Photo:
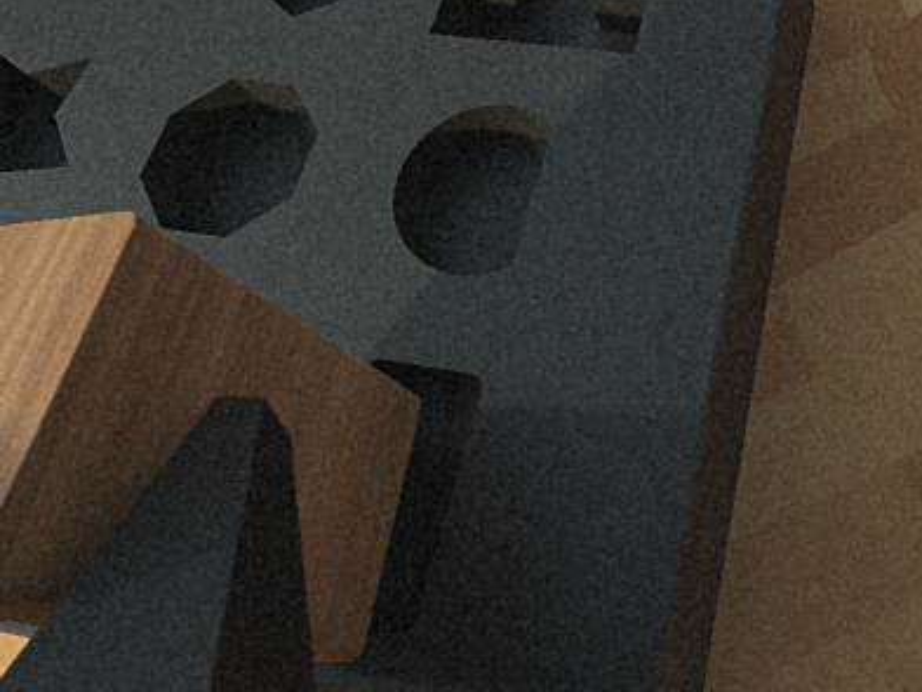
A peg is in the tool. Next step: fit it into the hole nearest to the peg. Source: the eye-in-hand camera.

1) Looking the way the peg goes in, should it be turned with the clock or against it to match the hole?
With it
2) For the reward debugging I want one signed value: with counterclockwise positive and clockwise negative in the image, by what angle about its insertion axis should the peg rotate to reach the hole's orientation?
-9°
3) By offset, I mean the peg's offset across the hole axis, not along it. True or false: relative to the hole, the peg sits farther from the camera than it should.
True
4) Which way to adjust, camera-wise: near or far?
Near.
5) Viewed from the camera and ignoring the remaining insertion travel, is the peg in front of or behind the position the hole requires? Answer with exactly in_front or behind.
behind
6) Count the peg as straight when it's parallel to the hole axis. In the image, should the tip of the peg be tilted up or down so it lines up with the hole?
up
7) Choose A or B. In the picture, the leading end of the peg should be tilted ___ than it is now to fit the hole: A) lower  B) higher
B
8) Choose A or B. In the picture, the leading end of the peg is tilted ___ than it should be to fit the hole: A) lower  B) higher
A
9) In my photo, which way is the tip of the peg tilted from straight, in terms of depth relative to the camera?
Toward the camera
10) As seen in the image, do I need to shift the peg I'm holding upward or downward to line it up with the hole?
upward
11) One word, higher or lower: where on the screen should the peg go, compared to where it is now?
higher
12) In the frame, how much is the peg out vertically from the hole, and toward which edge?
4 mm, toward the bottom edge
